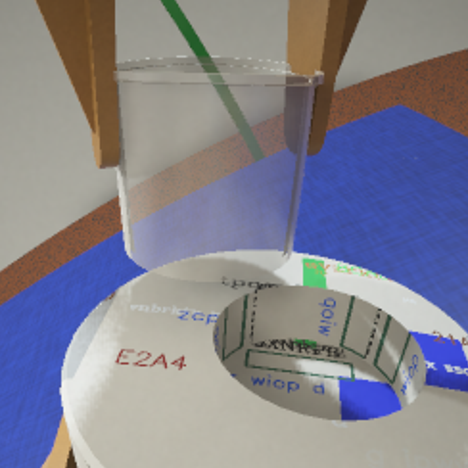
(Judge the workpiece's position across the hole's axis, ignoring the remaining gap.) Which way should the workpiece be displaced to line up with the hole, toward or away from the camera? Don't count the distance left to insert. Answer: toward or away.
toward
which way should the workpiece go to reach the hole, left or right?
right
